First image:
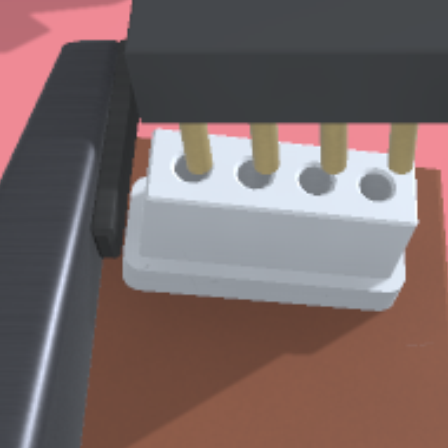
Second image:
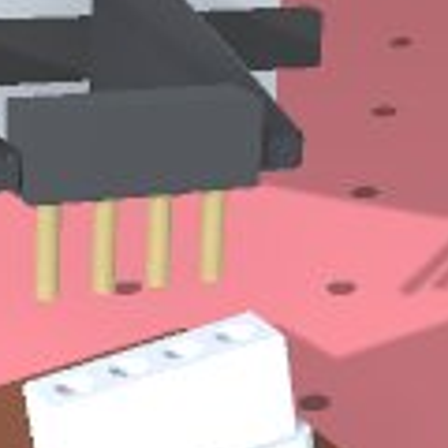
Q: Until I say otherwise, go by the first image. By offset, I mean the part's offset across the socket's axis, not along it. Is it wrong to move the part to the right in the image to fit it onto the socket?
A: Yes
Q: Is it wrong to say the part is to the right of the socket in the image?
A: No
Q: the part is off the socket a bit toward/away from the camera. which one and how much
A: toward, 4.0 mm
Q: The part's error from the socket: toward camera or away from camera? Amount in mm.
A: Toward camera, 4.0 mm.
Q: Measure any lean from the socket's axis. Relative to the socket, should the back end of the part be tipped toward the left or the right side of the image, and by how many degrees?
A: Toward the right side, 11 degrees
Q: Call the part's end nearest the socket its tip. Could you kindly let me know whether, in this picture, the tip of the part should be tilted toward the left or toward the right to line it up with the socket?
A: The tip should be tilted toward the left.
